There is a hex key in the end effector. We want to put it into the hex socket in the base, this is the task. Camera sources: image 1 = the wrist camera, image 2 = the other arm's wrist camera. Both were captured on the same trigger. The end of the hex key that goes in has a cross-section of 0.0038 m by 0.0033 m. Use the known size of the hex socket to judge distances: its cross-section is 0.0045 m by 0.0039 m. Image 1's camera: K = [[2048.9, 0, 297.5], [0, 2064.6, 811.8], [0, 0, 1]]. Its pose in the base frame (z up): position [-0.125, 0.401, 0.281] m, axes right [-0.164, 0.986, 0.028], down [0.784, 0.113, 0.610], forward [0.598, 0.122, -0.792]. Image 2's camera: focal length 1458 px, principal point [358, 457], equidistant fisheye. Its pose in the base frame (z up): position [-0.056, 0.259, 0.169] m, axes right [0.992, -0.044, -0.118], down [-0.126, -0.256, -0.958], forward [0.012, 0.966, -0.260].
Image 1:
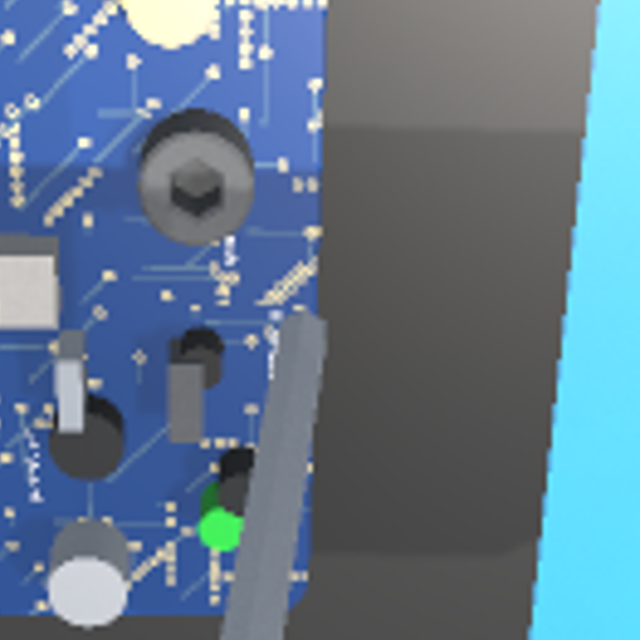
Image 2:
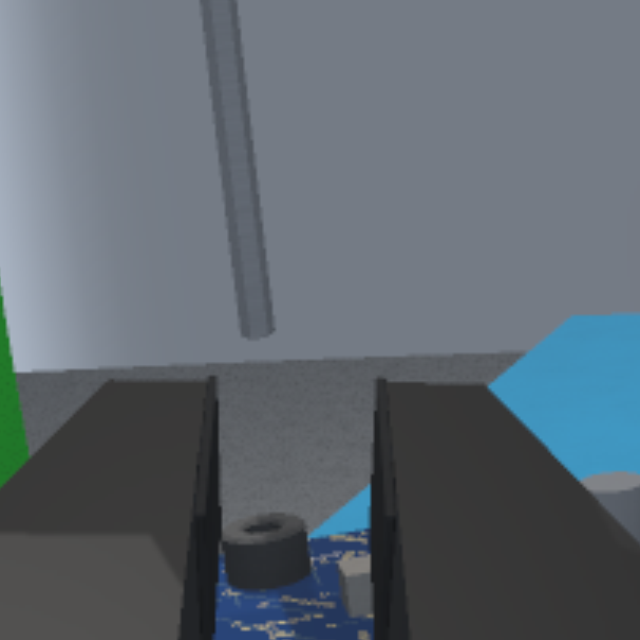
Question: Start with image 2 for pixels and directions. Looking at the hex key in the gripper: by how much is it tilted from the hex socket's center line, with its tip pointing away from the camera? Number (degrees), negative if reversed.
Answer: 6
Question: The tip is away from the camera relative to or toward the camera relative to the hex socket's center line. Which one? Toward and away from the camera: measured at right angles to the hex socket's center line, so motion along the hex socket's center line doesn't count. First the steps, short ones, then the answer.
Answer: Image 2: tip at [258, 334], hex socket at [262, 525]
Image 1: tip at [303, 332], hex socket at [195, 191]
Let g be the gap along the axis, d the offset away from image 2's camera, and s the offset to the right in image 2
s ≈ 2.4 mm
In image 2 it looks 20.5 mm out along the axis: 0.96 g + 0.3 d = 20.5
In image 1 it looks 8.1 mm across the axis (right is positive): 1.0 d - 0.05 s = 8.1
Solving: g = 18.8 mm, d = 8.2 mm
Answer: Away
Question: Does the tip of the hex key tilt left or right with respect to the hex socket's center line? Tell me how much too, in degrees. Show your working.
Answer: Tip at [258, 334]
30 mm back along its center line: [225, 59]
If it were straight, that would be at [221, 58]
The difference has a component of 2.8 px right
At about 9.53 px/mm, that's 2.8 / 9.53 = 0.3 mm
Its tail end leans asin(0.3 / 30) = 1° that way, so its tip points left
Answer: Left, 1°
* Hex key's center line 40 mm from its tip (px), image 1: [253, 630]
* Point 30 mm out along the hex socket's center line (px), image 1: [190, 358]
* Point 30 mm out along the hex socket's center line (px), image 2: [222, 244]
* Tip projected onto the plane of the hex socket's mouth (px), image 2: [280, 501]
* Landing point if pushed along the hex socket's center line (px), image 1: [296, 231]
